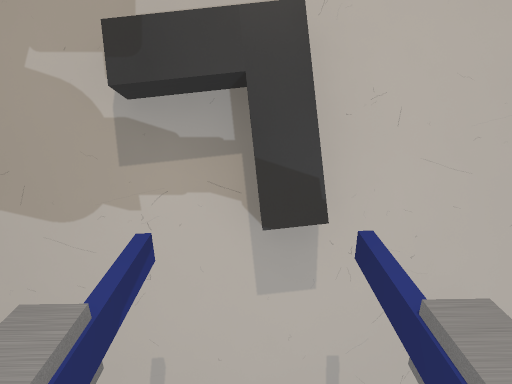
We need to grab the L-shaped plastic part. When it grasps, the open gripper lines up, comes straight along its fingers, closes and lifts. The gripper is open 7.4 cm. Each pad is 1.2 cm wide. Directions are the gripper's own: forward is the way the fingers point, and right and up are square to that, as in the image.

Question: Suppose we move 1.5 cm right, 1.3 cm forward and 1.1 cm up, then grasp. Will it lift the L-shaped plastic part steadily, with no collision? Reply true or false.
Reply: false
